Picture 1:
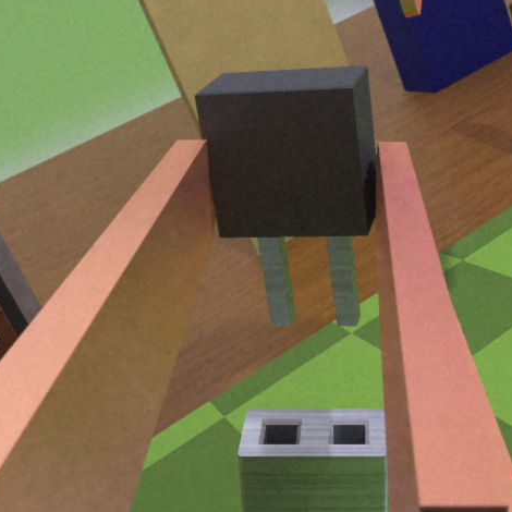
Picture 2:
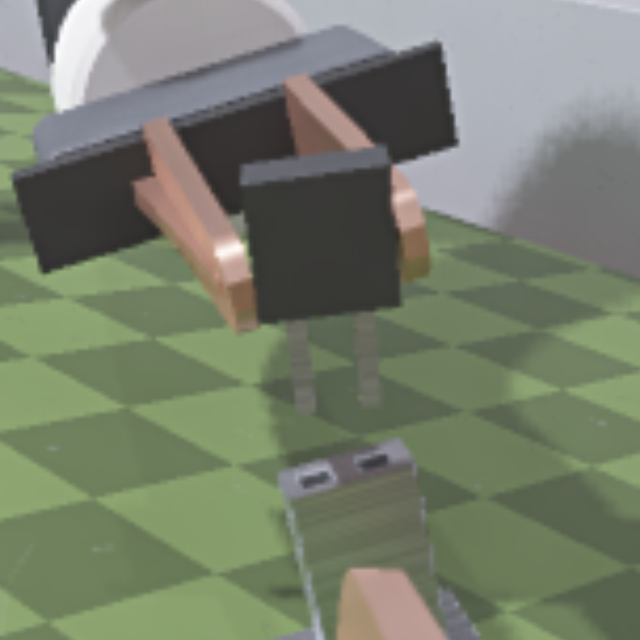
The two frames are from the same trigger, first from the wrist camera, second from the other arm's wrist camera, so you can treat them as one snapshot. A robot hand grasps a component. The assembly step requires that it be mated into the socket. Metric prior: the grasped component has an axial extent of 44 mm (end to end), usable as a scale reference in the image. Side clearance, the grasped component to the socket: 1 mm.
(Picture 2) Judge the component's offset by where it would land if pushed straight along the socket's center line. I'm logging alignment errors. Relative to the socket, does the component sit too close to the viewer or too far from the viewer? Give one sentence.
It sits too close to the viewer.
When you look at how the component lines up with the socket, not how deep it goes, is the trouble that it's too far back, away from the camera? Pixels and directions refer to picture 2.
No
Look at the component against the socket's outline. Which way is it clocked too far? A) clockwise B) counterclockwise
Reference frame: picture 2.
A
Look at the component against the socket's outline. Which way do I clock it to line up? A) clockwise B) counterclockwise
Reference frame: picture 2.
B
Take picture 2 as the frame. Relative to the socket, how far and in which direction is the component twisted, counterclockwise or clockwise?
It's twisted 10.5° clockwise.
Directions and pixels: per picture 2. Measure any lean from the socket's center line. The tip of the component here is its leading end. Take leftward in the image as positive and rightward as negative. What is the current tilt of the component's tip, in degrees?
5.7°
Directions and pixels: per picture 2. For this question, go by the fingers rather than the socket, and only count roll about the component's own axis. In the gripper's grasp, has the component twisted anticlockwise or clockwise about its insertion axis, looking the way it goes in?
Clockwise
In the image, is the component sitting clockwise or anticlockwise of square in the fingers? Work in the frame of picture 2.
clockwise
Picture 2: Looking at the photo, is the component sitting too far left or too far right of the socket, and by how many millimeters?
Too far right, 1 mm
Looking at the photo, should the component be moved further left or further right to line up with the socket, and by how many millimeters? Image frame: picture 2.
Further left, 1 mm
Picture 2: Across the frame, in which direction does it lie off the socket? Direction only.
right
